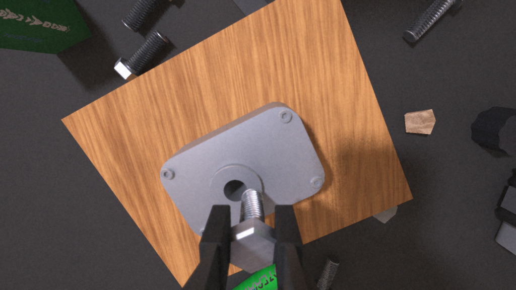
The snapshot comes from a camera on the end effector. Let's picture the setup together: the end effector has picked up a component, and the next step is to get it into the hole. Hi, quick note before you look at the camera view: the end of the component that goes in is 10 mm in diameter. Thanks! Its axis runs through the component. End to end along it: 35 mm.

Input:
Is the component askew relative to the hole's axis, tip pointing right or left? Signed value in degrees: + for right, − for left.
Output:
-1
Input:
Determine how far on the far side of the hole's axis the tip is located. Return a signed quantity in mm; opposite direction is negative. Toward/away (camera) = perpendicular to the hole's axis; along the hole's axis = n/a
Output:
+2
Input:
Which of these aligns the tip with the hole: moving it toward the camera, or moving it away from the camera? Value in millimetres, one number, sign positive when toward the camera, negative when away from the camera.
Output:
+2
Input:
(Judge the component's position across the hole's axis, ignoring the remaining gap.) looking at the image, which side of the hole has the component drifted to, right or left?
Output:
right
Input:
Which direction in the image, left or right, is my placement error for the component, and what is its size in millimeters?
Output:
Right, 8 mm
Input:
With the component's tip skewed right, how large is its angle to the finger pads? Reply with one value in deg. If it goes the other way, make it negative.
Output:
-1
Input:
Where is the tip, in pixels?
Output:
[252, 197]
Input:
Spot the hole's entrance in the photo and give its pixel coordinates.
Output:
[235, 190]
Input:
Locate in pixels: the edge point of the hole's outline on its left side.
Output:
[223, 189]
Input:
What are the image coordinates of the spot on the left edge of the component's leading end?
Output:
[241, 196]
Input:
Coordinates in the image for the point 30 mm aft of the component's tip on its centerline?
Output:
[252, 242]
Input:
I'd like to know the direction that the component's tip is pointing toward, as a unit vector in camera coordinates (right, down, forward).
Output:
[-0.02, -0.29, 0.96]
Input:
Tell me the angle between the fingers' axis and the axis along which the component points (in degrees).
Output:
2°
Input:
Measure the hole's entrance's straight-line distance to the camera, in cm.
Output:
11.3 cm
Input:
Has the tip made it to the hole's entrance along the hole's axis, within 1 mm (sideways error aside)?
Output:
Yes
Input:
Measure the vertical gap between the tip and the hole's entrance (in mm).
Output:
0 mm
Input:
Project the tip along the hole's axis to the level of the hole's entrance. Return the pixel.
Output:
[252, 197]
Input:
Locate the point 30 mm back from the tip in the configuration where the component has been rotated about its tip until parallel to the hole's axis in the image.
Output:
[250, 240]
